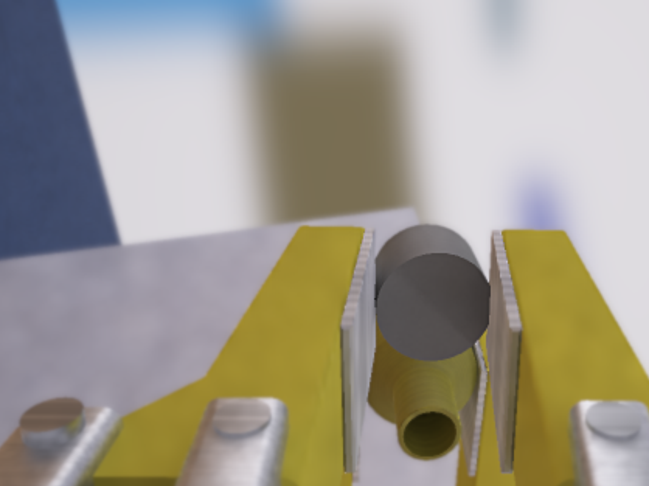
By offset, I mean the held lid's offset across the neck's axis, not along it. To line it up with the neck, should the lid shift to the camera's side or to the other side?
the other side

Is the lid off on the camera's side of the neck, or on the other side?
the camera's side

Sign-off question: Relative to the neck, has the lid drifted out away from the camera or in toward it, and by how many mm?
In toward the camera, 33 mm
